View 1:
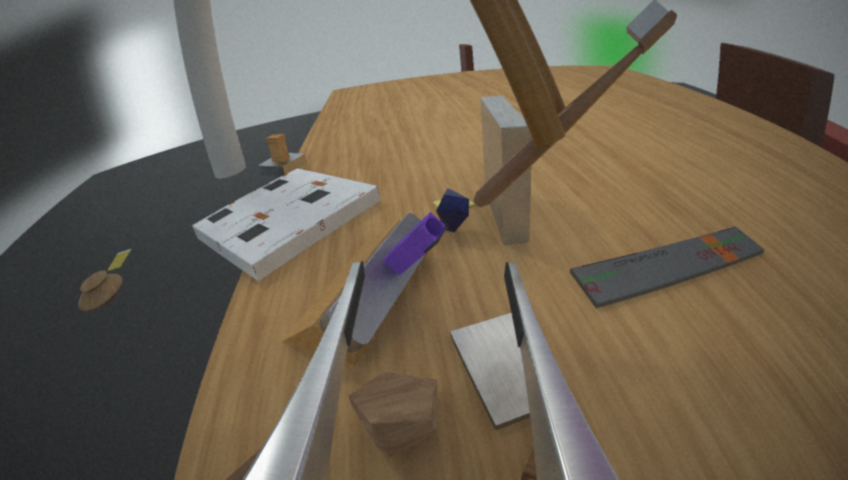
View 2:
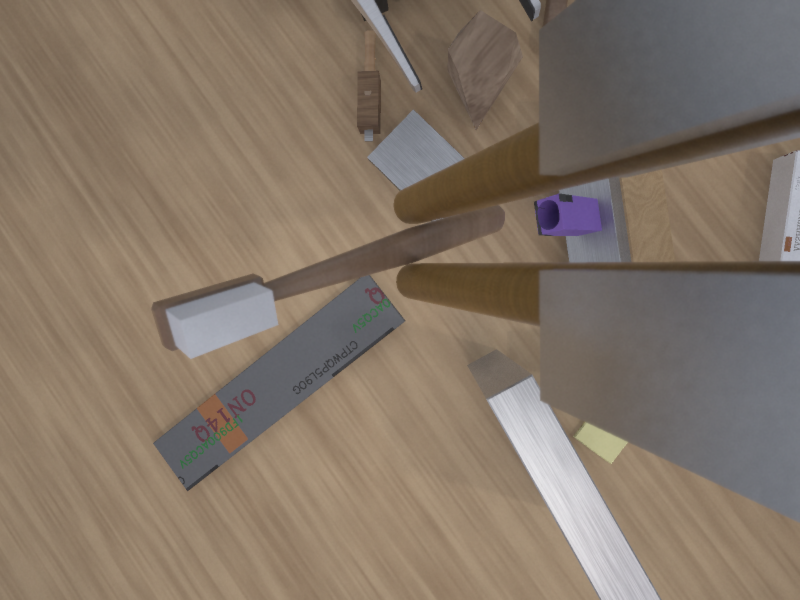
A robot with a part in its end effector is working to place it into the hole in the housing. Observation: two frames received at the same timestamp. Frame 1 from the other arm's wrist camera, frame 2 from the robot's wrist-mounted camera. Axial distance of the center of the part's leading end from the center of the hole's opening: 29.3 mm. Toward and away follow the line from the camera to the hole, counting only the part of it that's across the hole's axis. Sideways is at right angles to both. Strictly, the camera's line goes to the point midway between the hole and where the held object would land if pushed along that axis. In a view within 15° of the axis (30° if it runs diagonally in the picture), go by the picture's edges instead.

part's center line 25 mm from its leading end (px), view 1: (513, 169)
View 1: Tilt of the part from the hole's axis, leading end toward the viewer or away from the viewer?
toward
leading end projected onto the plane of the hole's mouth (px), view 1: (442, 233)
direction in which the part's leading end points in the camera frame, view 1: [-0.64, 0.62, 0.45]
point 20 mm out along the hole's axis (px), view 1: (457, 206)
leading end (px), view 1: (477, 203)
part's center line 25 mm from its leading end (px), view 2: (464, 228)
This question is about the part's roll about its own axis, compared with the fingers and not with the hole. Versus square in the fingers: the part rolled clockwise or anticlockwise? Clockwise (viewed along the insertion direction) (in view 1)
clockwise
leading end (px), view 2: (499, 216)
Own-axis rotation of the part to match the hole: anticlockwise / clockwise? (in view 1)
anticlockwise
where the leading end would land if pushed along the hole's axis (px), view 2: (537, 218)
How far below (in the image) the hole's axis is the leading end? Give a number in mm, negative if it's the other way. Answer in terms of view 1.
+5.8
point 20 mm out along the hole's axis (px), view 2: (523, 213)
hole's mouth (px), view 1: (434, 226)
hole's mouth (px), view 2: (548, 215)
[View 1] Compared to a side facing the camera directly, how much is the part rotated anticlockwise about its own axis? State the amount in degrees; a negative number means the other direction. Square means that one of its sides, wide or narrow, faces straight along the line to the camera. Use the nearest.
-11
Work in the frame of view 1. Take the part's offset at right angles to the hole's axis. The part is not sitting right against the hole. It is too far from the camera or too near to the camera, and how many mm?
Too far from the camera, by 1.2 mm.
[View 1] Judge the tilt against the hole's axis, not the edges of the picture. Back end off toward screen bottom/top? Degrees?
Toward screen top, 2°
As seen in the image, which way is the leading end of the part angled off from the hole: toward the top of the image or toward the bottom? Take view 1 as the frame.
bottom
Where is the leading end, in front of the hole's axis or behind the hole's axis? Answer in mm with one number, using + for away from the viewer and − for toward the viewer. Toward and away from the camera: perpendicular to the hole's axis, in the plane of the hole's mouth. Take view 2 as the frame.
+5.5
